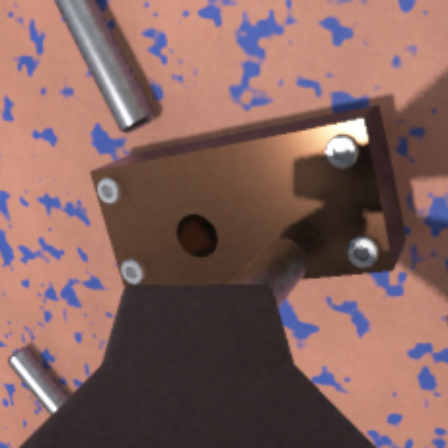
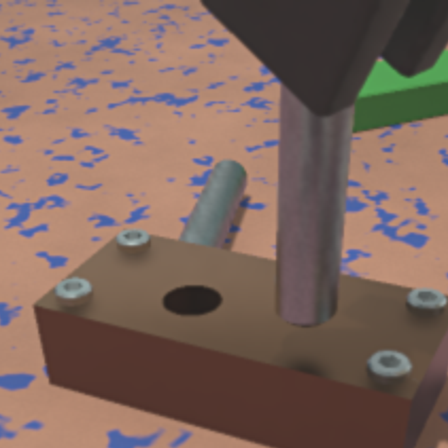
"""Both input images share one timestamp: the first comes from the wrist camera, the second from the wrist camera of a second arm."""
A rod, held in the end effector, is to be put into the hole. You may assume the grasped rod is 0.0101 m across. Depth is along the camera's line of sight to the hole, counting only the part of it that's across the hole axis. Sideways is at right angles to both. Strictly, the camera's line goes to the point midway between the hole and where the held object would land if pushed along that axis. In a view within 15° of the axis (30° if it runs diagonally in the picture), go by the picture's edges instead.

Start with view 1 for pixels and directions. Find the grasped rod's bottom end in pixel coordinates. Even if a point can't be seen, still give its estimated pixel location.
(286, 258)
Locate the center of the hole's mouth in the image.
(196, 236)
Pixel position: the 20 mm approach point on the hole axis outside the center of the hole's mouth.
(152, 269)
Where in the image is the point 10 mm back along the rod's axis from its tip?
(269, 277)
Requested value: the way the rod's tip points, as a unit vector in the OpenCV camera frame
[0.49, -0.21, 0.85]
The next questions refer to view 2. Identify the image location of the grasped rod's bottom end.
(305, 314)
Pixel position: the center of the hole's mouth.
(192, 300)
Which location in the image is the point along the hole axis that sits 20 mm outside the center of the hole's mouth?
(186, 192)
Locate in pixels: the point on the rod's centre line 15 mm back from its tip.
(310, 227)
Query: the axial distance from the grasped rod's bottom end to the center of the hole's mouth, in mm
5.8 mm
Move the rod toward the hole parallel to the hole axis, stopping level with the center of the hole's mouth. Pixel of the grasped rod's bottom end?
(303, 344)
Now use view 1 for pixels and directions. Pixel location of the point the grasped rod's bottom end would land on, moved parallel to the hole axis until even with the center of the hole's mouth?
(295, 248)
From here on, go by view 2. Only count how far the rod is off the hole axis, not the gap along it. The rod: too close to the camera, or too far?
Too close
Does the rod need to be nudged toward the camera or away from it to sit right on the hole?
Away from it
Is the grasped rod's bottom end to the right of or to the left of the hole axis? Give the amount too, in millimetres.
Right, 19.5 mm
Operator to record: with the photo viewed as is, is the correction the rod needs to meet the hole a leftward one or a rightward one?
Leftward
